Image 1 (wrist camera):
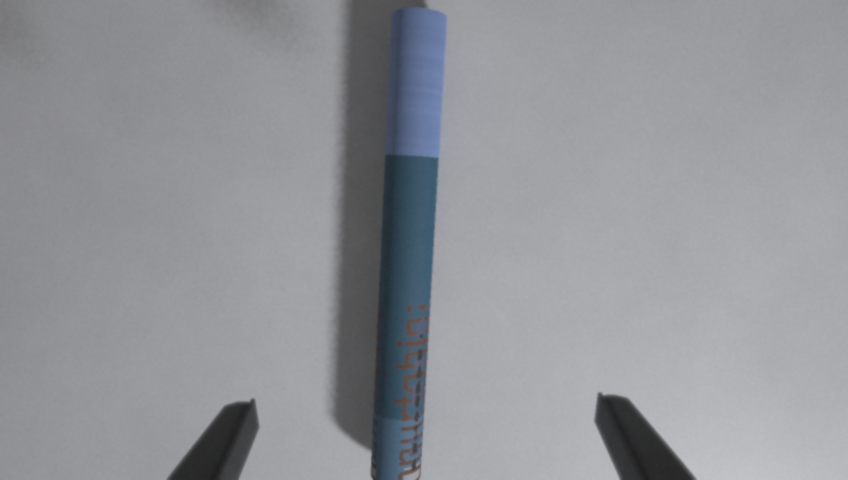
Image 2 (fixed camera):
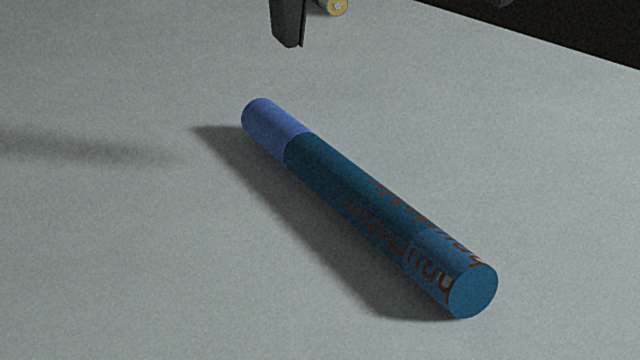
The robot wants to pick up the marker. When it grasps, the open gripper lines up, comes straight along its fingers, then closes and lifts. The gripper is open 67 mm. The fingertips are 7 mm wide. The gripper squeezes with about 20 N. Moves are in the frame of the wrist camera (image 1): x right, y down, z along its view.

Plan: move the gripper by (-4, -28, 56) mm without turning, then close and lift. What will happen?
It's held firmly, and lifts cleanly.

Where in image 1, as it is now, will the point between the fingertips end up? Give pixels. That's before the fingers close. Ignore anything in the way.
(411, 260)

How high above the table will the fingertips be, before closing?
8 mm
